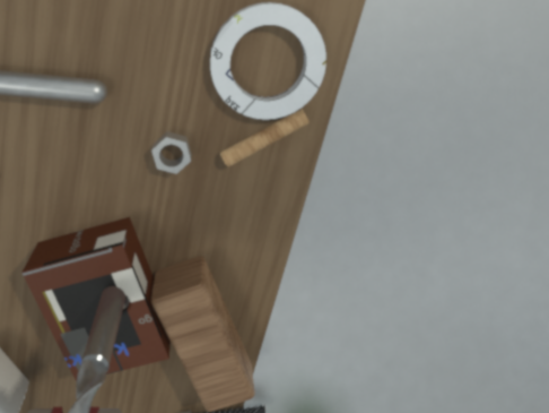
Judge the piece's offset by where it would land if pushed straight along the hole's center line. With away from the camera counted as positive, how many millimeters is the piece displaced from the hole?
-4.7 mm

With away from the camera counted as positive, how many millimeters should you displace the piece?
4.7 mm

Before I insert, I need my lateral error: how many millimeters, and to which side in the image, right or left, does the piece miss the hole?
2.0 mm, left
